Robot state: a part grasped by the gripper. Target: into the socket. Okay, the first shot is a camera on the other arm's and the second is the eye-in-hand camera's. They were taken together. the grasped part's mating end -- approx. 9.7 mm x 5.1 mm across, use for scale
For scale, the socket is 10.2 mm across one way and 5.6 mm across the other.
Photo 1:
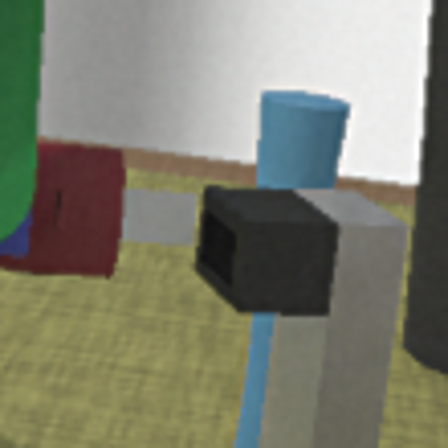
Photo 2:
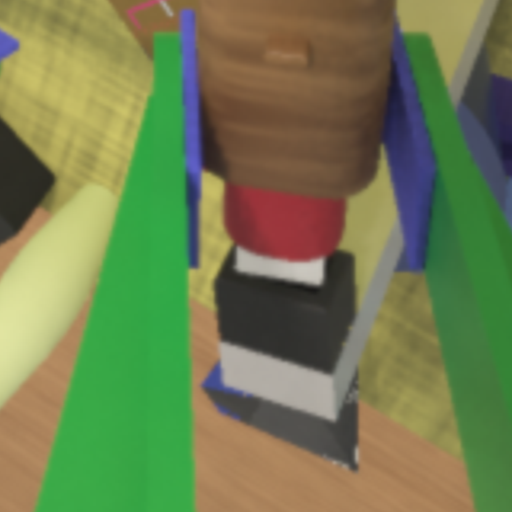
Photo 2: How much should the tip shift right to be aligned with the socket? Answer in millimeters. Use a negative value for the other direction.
0.2

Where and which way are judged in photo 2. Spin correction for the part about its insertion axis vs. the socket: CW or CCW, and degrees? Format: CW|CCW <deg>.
CW 14

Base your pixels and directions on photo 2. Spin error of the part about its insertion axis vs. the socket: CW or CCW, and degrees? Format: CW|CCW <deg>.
CCW 14
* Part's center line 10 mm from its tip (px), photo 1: [89, 211]
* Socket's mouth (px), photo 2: [283, 264]
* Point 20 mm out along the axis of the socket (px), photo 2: [272, 129]
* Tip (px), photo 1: [185, 219]

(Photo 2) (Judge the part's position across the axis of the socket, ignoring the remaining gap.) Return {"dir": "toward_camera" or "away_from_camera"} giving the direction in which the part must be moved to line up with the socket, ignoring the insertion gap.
{"dir": "away_from_camera"}

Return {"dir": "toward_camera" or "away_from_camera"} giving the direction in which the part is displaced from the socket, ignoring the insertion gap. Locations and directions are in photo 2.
{"dir": "toward_camera"}
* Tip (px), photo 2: [281, 260]
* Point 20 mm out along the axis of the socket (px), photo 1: [28, 241]

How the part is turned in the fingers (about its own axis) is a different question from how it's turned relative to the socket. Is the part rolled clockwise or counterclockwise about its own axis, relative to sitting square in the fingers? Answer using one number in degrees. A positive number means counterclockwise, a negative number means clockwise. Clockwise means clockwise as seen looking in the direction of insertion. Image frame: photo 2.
-12
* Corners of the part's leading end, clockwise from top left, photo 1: [178, 194], [196, 195], [192, 244], [174, 241]
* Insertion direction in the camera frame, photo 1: [0.98, 0.05, 0.22]
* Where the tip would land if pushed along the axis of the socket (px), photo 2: [283, 283]
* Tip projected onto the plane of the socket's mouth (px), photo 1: [218, 220]
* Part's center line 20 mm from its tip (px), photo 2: [289, 129]
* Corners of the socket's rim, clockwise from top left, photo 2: [251, 236], [332, 258], [316, 294], [234, 270]
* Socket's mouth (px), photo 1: [218, 247]

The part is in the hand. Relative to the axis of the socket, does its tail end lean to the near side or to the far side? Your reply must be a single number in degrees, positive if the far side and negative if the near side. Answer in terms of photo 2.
-4

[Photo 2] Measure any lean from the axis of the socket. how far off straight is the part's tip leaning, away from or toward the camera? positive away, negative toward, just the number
+4°

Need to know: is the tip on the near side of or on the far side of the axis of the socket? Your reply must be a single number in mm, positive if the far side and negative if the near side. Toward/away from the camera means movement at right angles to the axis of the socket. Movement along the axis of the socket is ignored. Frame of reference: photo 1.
0.2
